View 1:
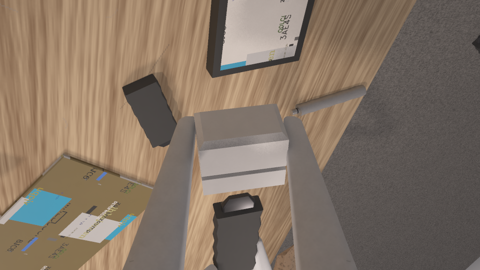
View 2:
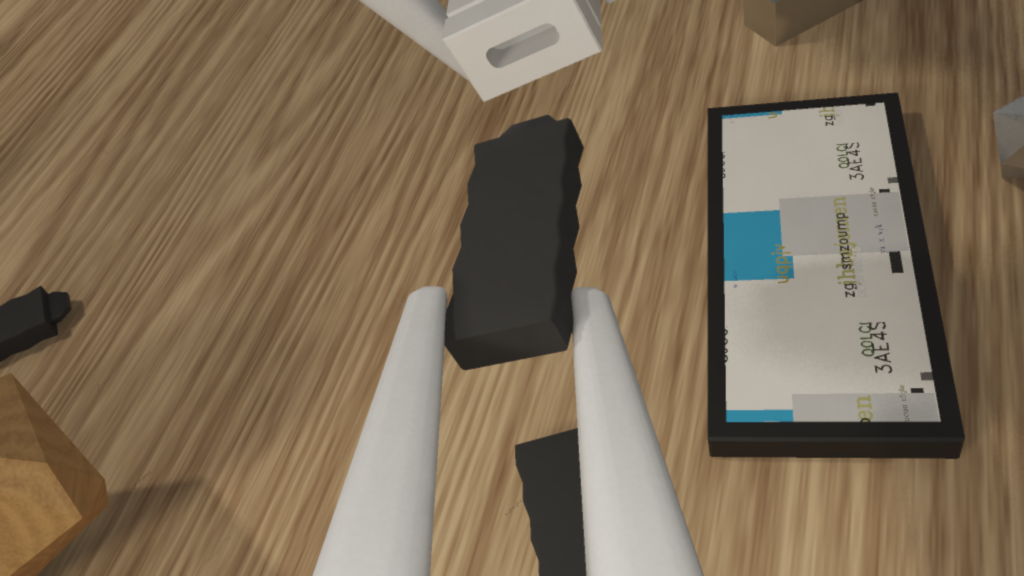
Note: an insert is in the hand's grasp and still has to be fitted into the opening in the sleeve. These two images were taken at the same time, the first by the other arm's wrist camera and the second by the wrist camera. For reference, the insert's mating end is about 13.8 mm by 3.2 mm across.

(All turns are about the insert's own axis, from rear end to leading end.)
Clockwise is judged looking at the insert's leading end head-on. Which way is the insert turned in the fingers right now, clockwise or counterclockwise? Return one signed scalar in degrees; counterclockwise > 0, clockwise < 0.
-23
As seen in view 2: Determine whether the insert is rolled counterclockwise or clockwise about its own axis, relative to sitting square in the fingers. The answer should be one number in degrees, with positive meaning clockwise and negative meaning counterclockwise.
-23
